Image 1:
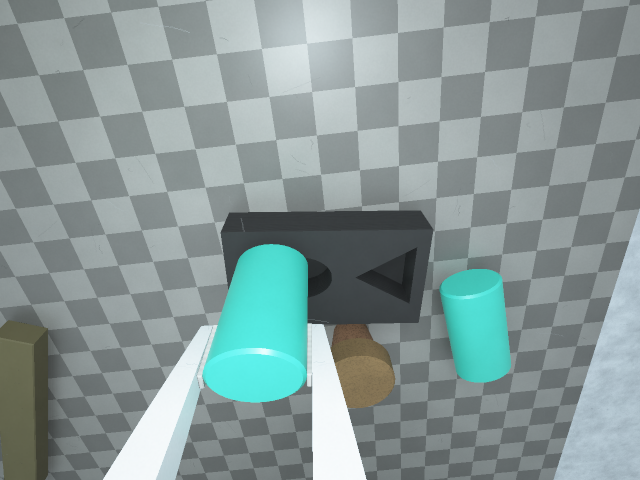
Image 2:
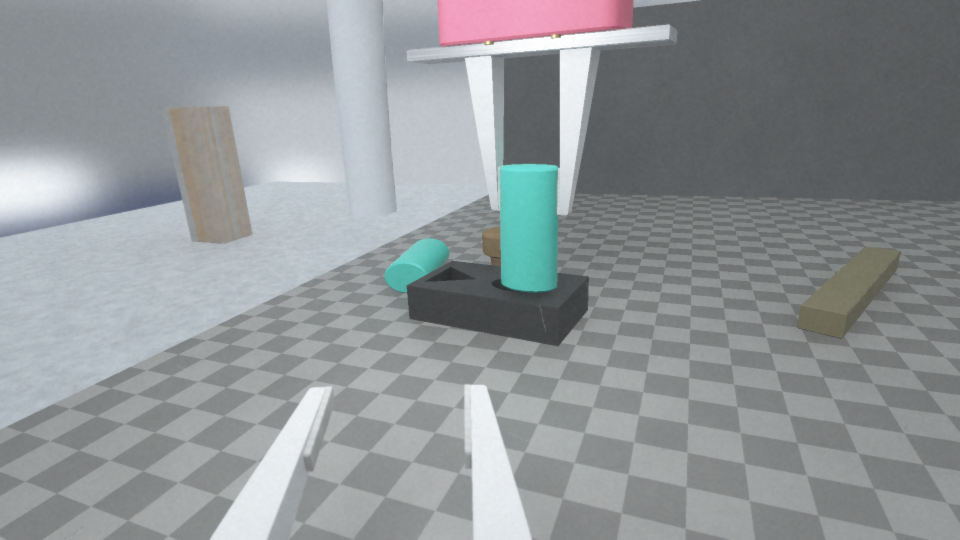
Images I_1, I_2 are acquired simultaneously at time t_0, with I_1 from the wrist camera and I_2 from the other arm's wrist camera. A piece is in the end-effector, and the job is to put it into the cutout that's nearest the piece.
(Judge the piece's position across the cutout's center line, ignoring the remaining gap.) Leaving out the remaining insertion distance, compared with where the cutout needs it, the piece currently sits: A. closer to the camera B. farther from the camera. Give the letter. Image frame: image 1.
A

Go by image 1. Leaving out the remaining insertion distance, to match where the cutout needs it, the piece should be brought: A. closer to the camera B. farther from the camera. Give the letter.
B

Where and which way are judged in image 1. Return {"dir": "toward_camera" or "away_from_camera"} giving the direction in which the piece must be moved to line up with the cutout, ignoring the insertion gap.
{"dir": "away_from_camera"}

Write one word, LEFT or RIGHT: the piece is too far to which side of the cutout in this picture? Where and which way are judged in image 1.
LEFT

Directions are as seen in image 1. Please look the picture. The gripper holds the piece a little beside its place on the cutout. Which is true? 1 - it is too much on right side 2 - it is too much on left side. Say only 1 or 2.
2

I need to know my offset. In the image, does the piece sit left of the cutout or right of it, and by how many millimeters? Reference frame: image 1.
Left of it, 12.5 mm
